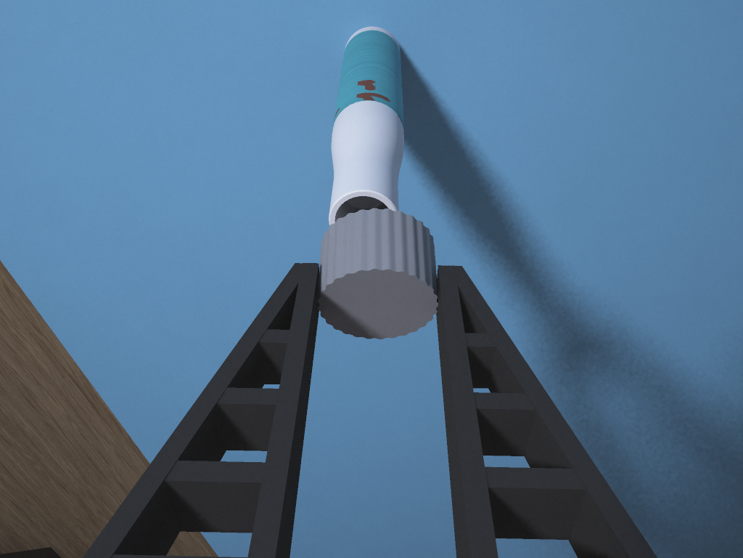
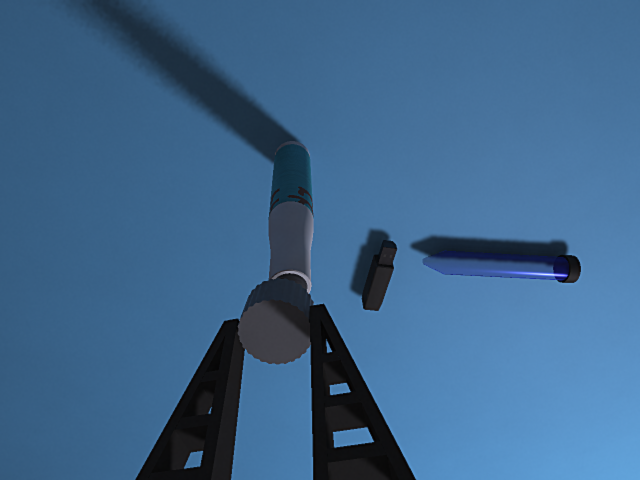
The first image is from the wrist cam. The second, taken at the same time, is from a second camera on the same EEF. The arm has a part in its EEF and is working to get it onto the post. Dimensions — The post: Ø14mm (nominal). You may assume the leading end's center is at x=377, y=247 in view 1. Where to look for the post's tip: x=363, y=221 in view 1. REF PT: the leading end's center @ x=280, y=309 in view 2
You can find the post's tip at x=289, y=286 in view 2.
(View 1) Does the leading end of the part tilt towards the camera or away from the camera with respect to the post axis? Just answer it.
towards

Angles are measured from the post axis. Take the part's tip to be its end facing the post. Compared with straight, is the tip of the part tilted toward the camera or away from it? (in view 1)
The tip is tilted 15° toward the camera.

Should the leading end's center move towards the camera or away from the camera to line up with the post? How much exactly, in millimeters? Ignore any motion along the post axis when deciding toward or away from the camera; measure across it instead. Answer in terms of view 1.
away, 0.3 mm

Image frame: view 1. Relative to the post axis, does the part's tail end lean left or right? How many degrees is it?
right, 1°
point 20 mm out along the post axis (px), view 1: x=360, y=282
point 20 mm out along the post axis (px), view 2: x=288, y=332
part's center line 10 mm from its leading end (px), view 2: x=276, y=326
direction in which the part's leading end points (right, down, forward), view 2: [0.05, -0.36, 0.93]
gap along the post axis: 9.3 mm
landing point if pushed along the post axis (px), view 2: x=281, y=288
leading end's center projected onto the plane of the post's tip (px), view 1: x=378, y=220

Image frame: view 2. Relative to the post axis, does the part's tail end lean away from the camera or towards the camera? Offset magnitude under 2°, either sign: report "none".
towards

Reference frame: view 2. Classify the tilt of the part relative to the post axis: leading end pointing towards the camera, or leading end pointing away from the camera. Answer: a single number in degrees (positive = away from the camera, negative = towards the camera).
14
